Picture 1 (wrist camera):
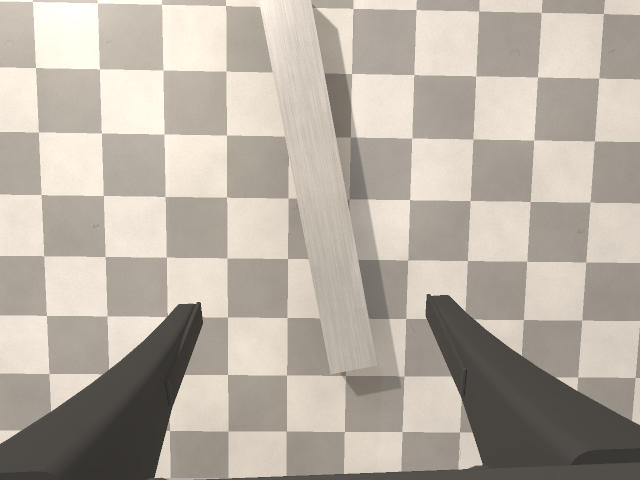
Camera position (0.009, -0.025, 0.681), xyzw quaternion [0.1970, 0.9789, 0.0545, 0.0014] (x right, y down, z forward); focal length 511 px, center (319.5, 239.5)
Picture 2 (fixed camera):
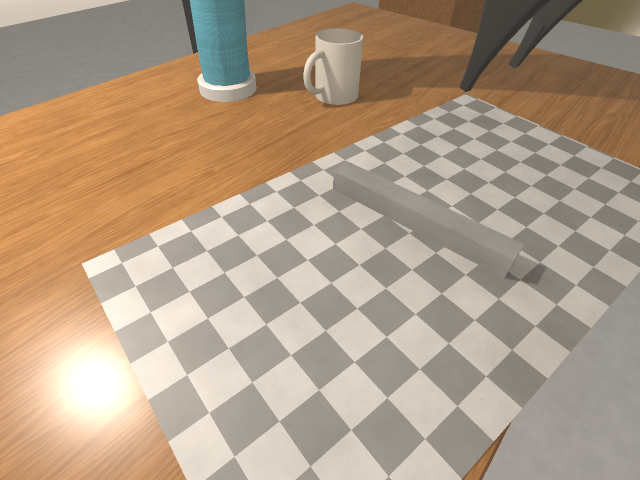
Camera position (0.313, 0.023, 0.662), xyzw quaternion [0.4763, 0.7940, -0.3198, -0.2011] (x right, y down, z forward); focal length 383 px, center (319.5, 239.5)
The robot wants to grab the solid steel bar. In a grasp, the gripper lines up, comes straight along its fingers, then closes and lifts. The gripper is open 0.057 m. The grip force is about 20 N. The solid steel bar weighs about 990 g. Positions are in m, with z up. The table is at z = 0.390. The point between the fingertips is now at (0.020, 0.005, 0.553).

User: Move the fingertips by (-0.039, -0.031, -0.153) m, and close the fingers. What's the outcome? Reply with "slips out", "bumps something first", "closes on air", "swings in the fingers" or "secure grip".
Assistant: bumps something first

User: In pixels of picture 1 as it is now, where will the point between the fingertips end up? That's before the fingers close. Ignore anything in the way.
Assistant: (355, 162)

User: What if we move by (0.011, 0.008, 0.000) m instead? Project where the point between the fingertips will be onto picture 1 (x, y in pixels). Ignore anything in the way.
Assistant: (288, 353)

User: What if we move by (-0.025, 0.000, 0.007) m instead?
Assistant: (410, 275)

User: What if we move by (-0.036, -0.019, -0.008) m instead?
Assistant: (413, 185)
